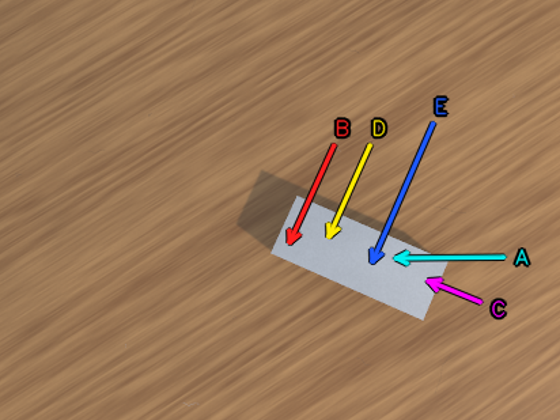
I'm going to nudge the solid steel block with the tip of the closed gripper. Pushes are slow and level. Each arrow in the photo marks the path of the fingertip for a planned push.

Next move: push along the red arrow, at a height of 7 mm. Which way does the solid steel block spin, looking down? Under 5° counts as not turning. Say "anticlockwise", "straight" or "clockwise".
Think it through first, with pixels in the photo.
The push goes from (334, 145) to (289, 242).
In the photo, it goes mostly down.
The center of mass is at (360, 258).
The push's line passes left of the center of mass.
Pushing down, left of the center of mass, turns it counterclockwise.
Answer: anticlockwise
